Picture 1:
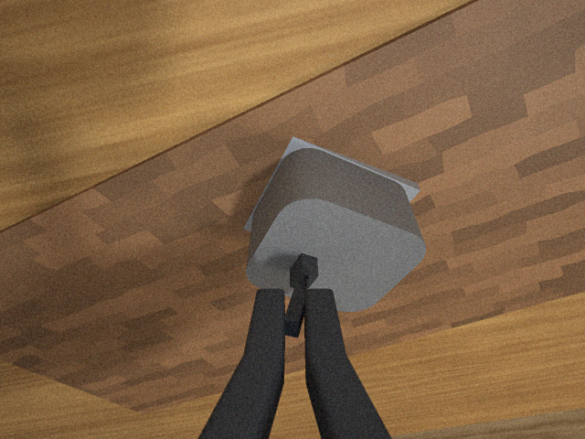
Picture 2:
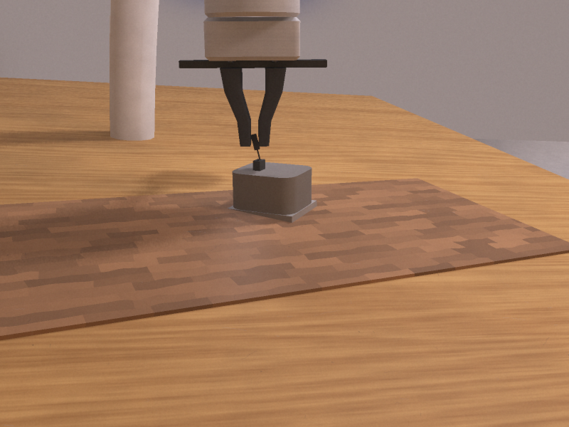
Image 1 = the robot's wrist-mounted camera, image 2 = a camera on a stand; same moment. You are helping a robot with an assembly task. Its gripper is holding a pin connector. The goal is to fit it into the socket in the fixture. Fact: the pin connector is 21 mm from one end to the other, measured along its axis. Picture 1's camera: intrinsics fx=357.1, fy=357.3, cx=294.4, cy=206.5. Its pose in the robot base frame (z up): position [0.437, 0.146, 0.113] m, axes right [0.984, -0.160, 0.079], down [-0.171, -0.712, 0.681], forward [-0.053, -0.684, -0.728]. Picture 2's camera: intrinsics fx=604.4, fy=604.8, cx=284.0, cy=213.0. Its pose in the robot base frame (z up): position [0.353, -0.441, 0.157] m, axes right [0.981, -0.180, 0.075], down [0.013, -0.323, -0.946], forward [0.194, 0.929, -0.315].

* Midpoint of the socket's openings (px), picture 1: (303, 281)
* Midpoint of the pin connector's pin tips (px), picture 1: (305, 280)
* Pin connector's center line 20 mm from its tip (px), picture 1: (291, 326)
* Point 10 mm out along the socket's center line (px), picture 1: (304, 305)
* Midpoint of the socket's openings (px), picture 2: (258, 160)
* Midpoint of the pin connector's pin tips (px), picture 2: (259, 159)
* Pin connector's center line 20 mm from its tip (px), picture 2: (253, 135)
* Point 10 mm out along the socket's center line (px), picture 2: (258, 148)
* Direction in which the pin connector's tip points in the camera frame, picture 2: [0.25, 0.96, 0.16]
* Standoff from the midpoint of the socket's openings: 0.6 mm
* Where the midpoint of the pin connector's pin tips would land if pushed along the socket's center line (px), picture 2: (259, 159)
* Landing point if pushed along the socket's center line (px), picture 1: (305, 278)
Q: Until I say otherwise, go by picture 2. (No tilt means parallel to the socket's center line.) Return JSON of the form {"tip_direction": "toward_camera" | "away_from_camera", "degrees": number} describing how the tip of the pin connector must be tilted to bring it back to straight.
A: {"tip_direction": "away_from_camera", "degrees": 8}
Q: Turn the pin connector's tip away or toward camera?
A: away
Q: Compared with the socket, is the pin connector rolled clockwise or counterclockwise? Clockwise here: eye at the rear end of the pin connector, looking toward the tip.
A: Counterclockwise
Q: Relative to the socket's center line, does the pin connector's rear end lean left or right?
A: Left
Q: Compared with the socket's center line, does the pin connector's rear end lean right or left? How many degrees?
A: Left, 14 degrees
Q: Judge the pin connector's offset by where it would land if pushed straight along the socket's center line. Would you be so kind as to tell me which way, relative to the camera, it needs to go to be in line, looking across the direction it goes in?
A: Toward the camera
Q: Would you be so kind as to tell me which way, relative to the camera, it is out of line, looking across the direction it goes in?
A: Away from the camera
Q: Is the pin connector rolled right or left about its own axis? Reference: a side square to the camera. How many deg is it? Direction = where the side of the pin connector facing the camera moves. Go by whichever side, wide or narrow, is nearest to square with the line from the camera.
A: Can't tell exactly from this view: somewhere between 57 degrees left and 27 degrees right. A closer look or another angle would help.
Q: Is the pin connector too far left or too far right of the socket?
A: right
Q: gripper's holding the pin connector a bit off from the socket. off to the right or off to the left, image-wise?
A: to the right
